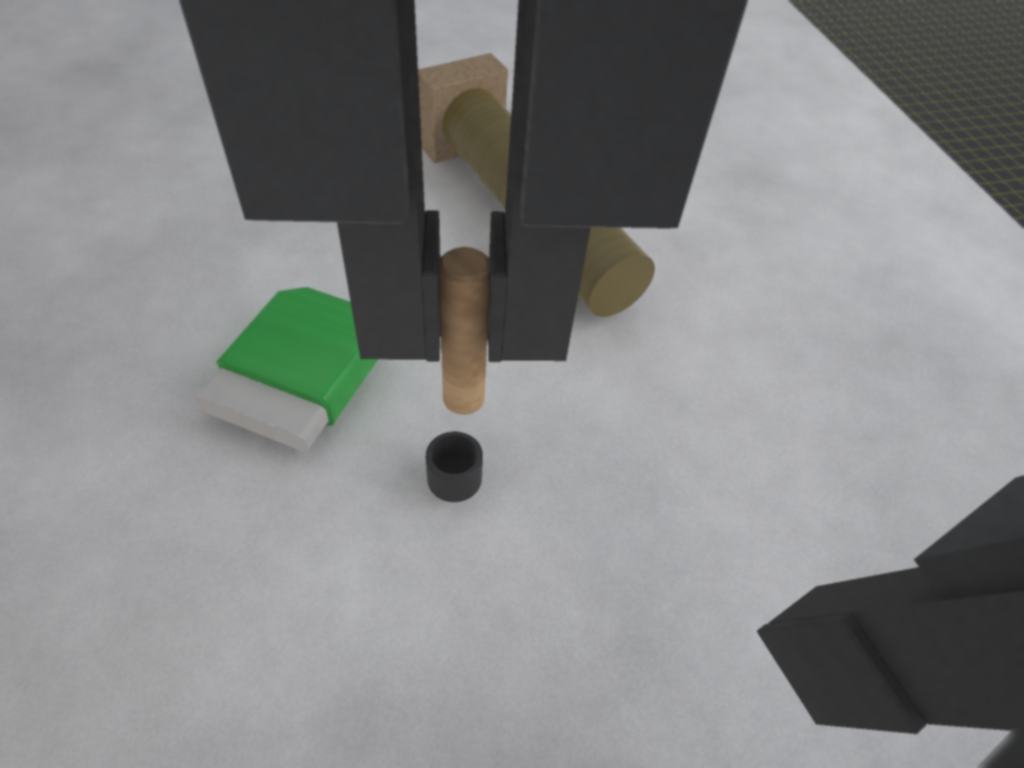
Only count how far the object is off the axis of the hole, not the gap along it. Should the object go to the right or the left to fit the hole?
It should go to the left.

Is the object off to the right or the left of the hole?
It's off to the right.

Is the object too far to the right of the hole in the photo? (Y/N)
Y

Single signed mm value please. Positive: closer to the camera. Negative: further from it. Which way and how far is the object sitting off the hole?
6.7

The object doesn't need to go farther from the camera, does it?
Yes, it does.

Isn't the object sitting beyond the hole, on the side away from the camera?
No
